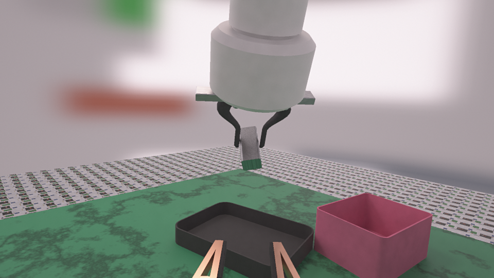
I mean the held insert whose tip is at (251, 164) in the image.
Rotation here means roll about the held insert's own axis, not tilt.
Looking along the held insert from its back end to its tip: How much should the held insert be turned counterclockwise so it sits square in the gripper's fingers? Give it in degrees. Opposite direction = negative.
14
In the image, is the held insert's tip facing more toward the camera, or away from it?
Toward
